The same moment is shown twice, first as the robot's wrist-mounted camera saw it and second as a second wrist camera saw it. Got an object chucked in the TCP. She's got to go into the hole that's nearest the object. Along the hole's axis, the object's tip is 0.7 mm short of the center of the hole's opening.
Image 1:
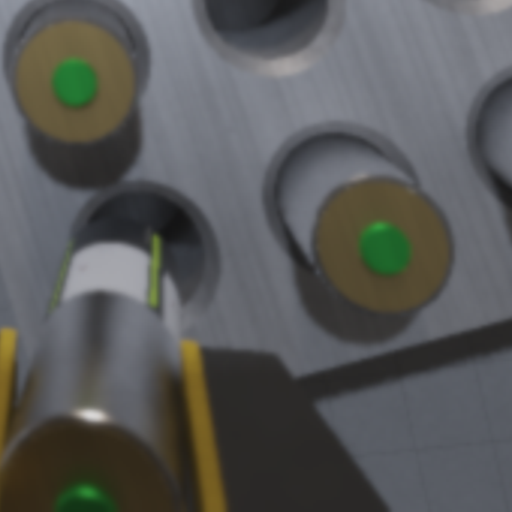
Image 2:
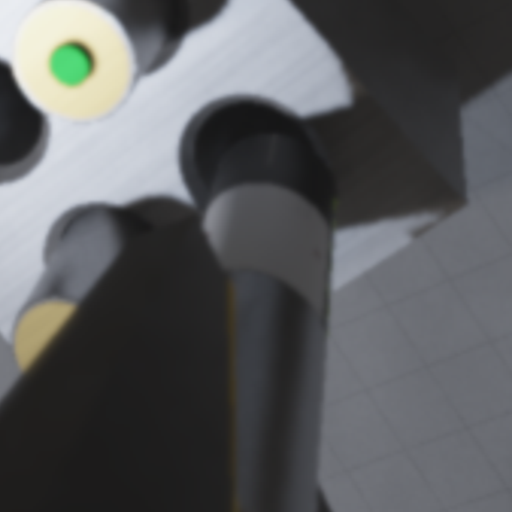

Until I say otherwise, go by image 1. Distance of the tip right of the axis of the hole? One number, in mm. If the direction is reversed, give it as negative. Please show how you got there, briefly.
Tip at (120, 276), hole at (143, 258)
Gap along the axis ≈ 0.7 mm
Pushed straight in, it lands at (120, 274)
Its miss has a component of 24.9 px left
Scale that way ≈ 8.26 px/mm
Offset = 24.9 / 8.26 = 3.0 mm
So: -3.0
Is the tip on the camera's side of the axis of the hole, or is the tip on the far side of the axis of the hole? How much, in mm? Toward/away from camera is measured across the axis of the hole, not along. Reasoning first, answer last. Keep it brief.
Image 1: tip at (120, 276), hole at (143, 258)
Image 2: tip at (276, 186), hole at (252, 166)
Let g be the gap along the axis, d the offset away from image 1's camera, and s the offset to the right in image 1
s ≈ -3.0 mm
In image 1 it looks 1.7 mm out along the axis: 0.31 g + 0.95 d + 0.03 s = 1.7
In image 2 it looks 1.1 mm out along the axis: 0.5 g - 0.63 d - 0.59 s = 1.1
Solving: g = 0.7 mm, d = 1.6 mm
So: 1.6 mm to the far side
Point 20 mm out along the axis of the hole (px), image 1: (153, 324)
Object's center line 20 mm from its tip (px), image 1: (110, 346)
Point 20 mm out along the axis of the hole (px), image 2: (221, 262)
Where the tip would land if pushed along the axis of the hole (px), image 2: (277, 183)
